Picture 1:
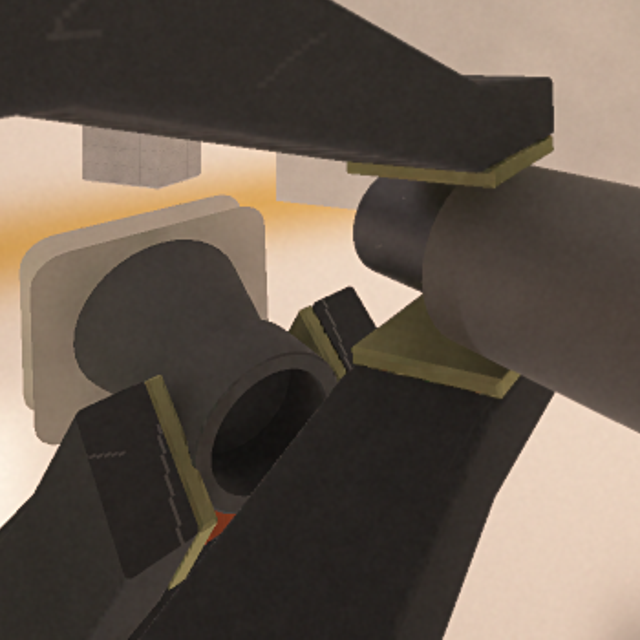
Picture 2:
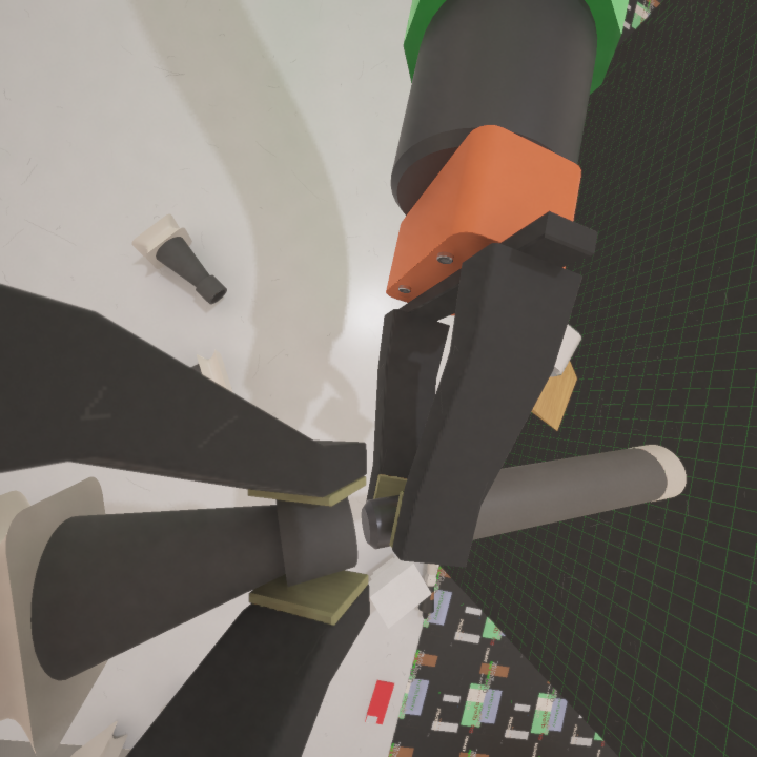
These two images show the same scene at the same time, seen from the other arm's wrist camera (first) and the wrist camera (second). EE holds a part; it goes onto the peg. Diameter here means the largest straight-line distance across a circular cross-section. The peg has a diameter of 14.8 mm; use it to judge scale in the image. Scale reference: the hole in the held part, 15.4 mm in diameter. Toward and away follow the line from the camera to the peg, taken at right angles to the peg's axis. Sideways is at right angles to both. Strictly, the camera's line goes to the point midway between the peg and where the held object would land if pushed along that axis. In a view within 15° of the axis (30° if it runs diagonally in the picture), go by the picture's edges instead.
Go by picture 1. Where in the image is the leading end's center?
(272, 430)
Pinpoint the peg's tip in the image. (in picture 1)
(391, 215)
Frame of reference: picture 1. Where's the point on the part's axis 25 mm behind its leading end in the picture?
(211, 365)
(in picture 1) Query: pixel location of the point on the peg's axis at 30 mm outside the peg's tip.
(289, 180)
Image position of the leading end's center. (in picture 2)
(346, 521)
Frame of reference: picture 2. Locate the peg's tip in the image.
(365, 525)
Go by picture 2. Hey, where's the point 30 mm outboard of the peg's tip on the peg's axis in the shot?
(266, 543)
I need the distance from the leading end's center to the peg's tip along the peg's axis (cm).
1.09
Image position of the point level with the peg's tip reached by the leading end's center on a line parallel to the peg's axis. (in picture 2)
(390, 513)
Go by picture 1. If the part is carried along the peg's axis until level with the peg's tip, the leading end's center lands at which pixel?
(312, 465)
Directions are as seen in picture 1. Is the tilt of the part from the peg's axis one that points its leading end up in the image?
no
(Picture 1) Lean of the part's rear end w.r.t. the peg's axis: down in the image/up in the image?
up
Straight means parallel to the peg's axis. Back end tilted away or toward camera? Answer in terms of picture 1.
away
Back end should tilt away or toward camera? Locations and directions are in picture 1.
toward
